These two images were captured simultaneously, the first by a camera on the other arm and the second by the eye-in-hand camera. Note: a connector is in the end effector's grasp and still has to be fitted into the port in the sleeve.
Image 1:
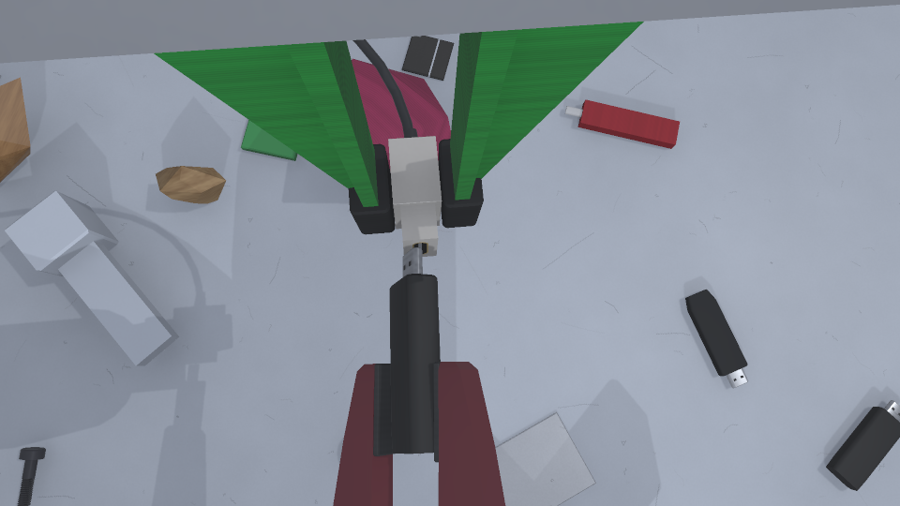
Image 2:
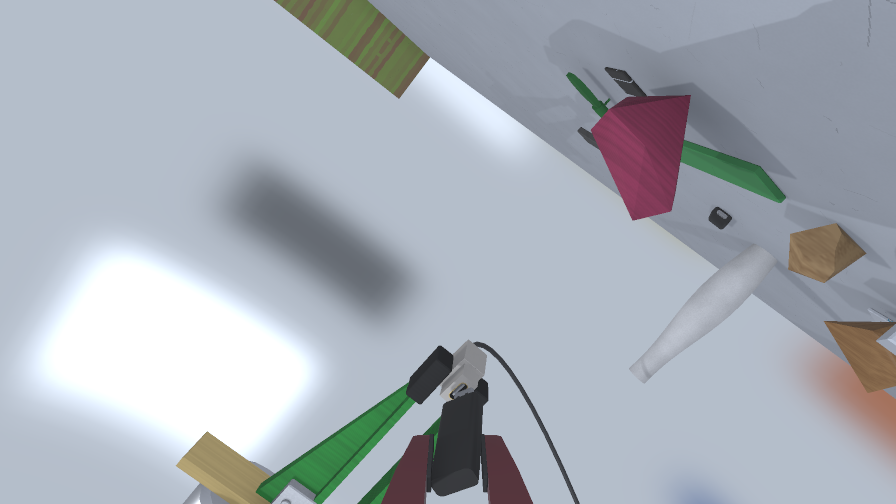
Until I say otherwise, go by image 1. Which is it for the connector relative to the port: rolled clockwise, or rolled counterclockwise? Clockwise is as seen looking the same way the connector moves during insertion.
Clockwise

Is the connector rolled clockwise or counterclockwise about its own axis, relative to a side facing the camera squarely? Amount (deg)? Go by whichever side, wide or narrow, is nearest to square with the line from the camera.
21 deg clockwise

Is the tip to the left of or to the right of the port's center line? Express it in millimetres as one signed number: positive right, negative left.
-2.0

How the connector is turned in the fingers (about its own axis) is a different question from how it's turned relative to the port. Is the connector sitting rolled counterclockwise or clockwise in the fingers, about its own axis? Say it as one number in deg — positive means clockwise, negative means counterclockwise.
-28

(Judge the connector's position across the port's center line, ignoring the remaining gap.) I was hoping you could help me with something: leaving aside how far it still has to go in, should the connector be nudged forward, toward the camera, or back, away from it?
forward

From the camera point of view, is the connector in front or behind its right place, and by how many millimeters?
Behind, 1.4 mm

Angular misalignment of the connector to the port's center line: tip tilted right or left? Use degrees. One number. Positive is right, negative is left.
3

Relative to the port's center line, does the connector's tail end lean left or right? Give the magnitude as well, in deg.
3 deg left
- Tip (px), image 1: (412, 252)
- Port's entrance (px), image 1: (420, 248)
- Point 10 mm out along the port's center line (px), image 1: (424, 291)
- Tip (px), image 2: (464, 392)
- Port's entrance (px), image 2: (458, 391)
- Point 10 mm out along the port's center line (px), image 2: (454, 407)
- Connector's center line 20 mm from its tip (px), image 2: (460, 428)
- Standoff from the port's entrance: 0.3 mm
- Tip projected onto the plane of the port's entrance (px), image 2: (464, 392)
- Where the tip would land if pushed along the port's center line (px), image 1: (411, 251)
